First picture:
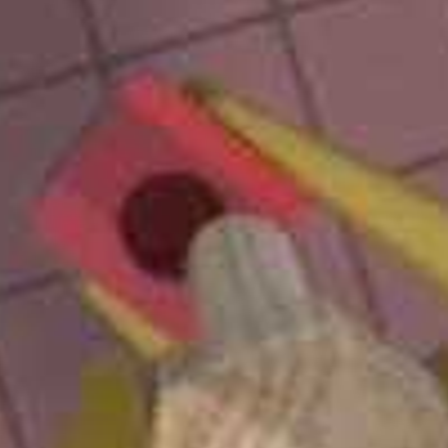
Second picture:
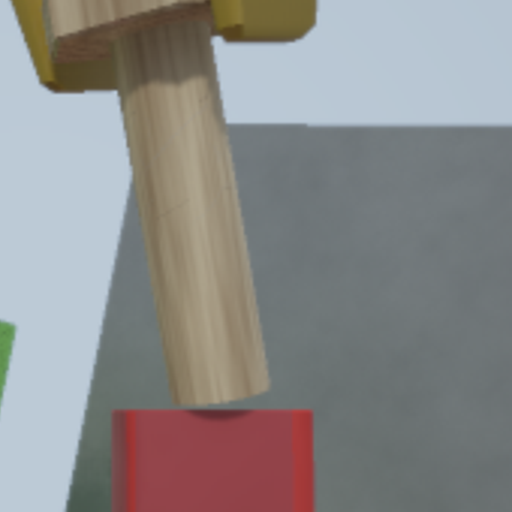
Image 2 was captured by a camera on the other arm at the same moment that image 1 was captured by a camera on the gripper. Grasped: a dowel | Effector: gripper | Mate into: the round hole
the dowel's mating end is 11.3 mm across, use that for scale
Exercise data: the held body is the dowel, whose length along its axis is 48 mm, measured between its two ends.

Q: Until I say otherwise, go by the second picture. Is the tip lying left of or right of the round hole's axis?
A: Right
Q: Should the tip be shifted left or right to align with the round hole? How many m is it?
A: Left, 0.0023 m
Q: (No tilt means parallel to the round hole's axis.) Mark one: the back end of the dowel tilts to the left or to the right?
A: left
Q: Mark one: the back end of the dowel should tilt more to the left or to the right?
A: right
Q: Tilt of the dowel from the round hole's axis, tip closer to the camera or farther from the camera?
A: Farther
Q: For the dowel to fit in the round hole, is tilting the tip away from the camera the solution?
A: No
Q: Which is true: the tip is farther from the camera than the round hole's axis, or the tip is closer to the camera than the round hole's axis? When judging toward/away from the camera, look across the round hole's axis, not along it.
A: Closer
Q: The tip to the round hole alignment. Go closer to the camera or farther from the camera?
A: Farther
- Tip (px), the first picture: (239, 264)
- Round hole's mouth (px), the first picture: (173, 226)
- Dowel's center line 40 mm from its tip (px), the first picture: (285, 437)
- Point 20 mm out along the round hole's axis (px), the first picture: (183, 248)
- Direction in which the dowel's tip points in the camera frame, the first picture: [0.02, -0.26, 0.97]
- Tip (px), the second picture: (220, 394)
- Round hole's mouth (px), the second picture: (200, 409)
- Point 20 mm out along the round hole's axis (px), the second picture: (198, 246)
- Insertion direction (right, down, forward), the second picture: [0.00, 1.00, -0.08]
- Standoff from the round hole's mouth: 0.0017 m
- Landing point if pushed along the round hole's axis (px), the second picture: (220, 409)
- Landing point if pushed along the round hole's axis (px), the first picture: (238, 262)
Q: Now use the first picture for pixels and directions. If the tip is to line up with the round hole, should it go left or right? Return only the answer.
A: Left
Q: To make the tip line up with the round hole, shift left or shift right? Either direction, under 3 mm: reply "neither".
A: Left
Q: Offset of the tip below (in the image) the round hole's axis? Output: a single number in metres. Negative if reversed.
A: 0.0039
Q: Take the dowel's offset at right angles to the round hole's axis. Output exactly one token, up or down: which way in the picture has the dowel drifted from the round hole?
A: down
